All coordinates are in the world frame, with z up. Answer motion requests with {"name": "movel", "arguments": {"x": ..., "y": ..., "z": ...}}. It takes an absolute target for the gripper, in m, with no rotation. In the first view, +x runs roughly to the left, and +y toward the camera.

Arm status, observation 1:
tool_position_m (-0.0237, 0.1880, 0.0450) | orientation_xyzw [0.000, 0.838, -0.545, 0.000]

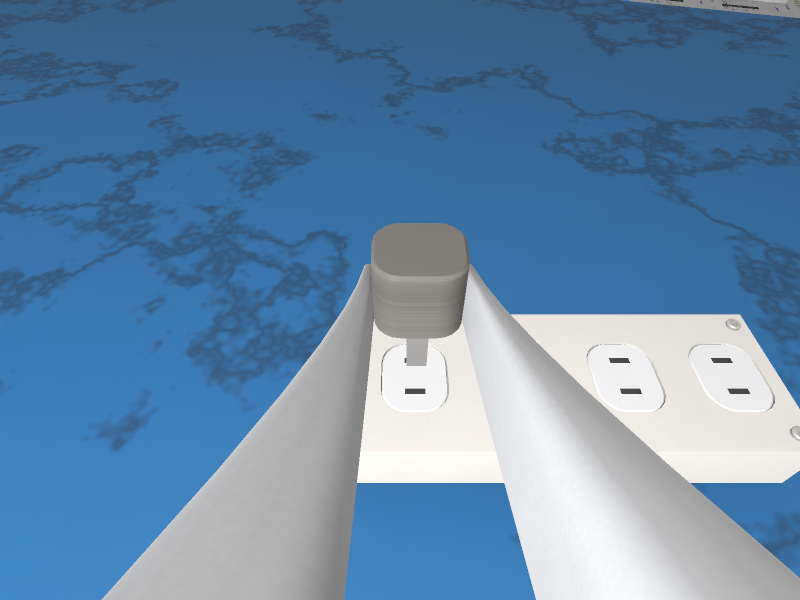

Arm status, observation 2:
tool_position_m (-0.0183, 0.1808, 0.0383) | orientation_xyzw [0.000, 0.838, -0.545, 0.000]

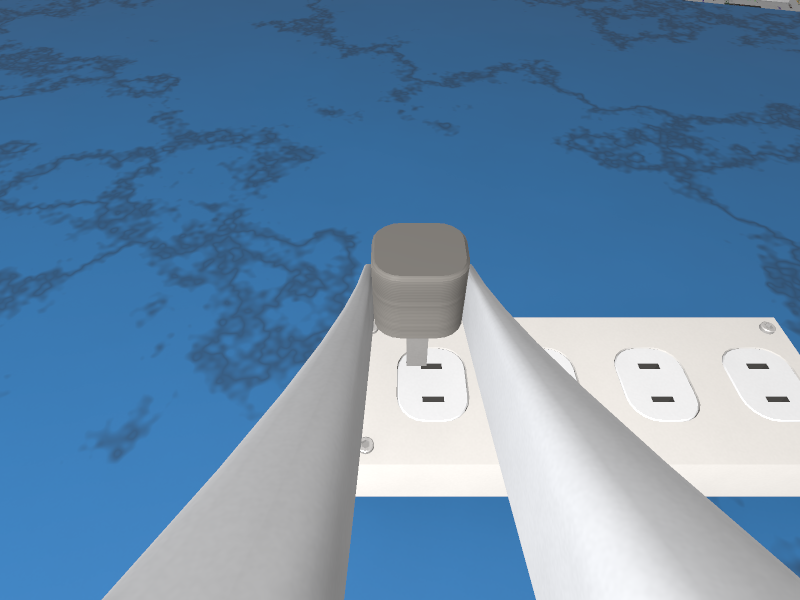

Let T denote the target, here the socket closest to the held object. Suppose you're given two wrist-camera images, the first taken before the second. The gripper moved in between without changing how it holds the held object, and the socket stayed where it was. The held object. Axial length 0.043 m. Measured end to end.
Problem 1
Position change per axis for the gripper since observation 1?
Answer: (0.0054, -0.0072, -0.0067)
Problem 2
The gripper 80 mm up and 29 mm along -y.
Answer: {"name": "movel", "arguments": {"x": -0.0183, "y": 0.1518, "z": 0.1183}}
